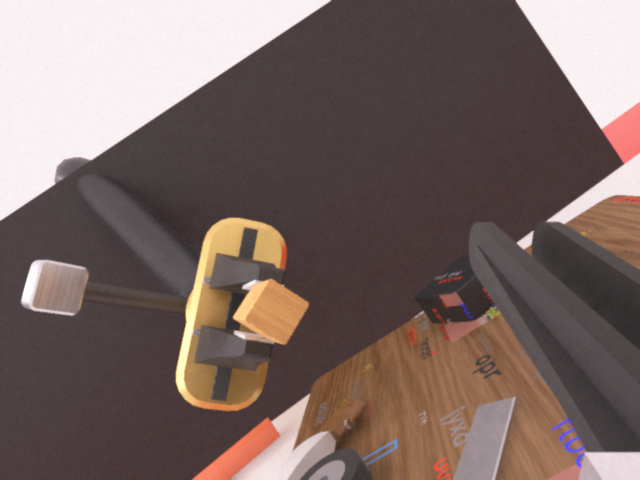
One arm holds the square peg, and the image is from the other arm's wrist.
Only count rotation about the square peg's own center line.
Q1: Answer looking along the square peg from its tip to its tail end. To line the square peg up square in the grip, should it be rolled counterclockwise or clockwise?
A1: Counterclockwise
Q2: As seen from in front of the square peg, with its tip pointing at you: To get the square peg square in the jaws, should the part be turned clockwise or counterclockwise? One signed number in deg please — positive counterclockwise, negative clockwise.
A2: 22
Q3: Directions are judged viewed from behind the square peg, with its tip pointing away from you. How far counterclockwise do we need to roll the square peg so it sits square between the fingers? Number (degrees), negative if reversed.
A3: -22
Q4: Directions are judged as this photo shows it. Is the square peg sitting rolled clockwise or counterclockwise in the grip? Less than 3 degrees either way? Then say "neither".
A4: Clockwise
